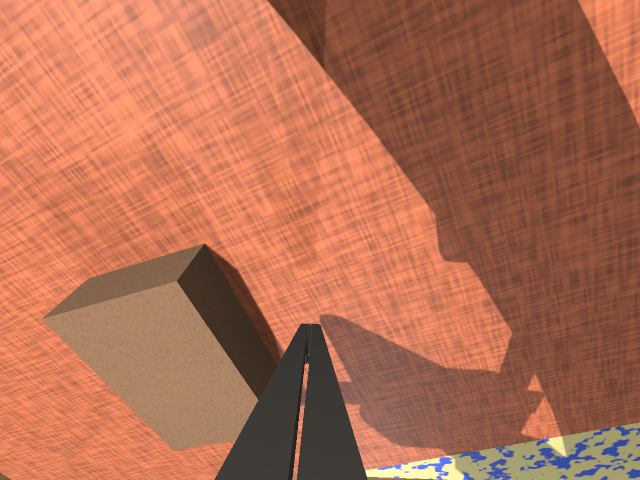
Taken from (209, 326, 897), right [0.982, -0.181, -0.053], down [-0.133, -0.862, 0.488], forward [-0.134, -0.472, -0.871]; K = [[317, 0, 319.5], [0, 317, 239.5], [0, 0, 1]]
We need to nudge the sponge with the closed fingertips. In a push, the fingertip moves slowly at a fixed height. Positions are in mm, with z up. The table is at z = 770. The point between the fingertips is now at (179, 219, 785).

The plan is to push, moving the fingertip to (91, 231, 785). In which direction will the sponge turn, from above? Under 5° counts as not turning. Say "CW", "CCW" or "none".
CCW

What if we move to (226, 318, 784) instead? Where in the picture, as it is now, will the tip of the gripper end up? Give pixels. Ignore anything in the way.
(396, 77)
